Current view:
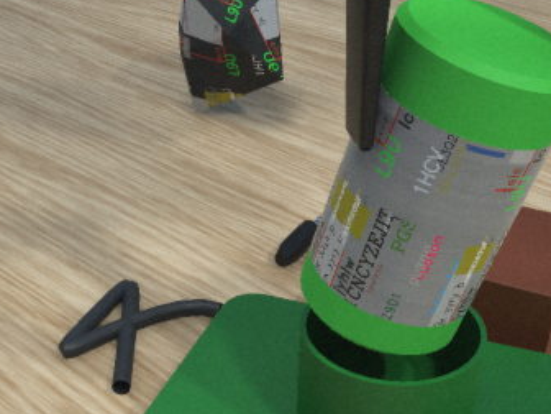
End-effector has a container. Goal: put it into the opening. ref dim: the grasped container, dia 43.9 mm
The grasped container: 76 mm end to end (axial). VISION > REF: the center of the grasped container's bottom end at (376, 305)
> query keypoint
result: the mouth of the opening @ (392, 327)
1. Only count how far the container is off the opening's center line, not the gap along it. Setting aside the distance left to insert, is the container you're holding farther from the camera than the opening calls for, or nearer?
Farther
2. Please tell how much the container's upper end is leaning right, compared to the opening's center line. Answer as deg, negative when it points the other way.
15.2
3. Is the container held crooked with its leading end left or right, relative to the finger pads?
Left
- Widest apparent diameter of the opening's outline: 175 px
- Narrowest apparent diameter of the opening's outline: 100 px
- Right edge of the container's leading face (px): (446, 327)
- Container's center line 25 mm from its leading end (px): (410, 228)
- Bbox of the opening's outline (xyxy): [306, 279, 480, 381]
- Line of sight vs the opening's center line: 54.9°
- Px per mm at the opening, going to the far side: 2.1
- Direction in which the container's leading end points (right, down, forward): [-0.26, 0.73, 0.64]
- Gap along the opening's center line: 0.0054 m
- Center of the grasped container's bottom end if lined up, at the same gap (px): (394, 310)
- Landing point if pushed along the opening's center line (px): (374, 321)
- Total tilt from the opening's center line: 15.2°
